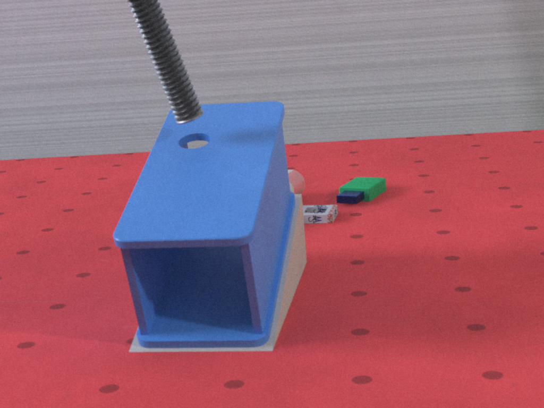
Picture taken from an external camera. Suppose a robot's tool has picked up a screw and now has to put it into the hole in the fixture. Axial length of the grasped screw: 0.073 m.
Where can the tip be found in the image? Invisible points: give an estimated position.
[190, 118]

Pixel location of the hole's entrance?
[194, 140]

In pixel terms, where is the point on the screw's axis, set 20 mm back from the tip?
[171, 71]

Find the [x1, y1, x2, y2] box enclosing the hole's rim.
[178, 133, 210, 148]

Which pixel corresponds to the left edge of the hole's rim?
[178, 143]

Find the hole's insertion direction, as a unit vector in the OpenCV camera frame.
[0.11, 0.84, 0.52]

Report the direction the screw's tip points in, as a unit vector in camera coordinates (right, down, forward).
[0.33, 0.87, 0.35]

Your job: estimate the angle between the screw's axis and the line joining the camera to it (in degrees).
76

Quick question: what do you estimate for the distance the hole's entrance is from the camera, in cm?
39.6 cm

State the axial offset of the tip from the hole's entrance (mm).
10.1

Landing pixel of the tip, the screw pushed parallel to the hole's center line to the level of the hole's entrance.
[194, 140]

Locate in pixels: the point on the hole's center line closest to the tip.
[190, 118]

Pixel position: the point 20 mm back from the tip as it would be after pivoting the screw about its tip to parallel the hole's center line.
[182, 71]

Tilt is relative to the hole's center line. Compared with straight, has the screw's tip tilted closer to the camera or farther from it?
Closer to the camera.

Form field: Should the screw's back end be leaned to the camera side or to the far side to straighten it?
The back end should be leaned 11° to the camera side.

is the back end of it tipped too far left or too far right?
left

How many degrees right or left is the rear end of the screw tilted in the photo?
12° left.
